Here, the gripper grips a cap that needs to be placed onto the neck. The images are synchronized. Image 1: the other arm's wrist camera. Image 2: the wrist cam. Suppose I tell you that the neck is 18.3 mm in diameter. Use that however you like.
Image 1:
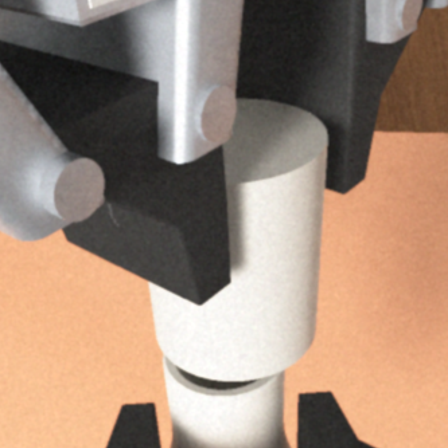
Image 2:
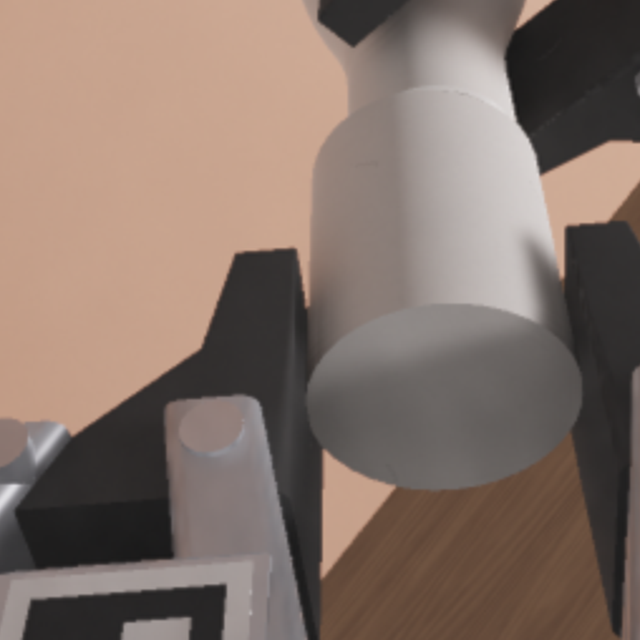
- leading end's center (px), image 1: [235, 326]
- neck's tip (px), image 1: [223, 353]
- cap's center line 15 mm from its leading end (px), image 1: [231, 238]
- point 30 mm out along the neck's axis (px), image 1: [213, 172]
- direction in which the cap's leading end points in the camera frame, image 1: [0.07, 0.77, 0.64]
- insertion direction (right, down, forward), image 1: [0.07, 0.76, 0.64]
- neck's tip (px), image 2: [434, 158]
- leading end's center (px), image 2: [424, 180]
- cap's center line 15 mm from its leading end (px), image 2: [433, 283]
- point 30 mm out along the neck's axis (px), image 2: [457, 372]
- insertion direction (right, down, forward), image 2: [-0.04, -0.57, 0.82]
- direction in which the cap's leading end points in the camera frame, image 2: [-0.04, -0.57, 0.82]
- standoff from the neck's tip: 5.3 mm
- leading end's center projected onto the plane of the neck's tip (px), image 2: [421, 148]
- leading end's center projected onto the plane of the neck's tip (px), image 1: [236, 352]

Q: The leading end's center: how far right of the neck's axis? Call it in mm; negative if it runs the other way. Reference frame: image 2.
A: -1.3

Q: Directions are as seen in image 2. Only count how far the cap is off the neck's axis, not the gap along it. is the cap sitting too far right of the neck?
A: no

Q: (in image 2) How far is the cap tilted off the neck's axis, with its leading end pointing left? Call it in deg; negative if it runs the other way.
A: 0

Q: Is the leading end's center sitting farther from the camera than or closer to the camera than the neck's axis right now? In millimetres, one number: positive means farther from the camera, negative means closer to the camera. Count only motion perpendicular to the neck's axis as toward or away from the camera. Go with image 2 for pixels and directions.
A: -1.4

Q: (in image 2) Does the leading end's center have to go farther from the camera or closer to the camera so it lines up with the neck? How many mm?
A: 1.4 mm farther
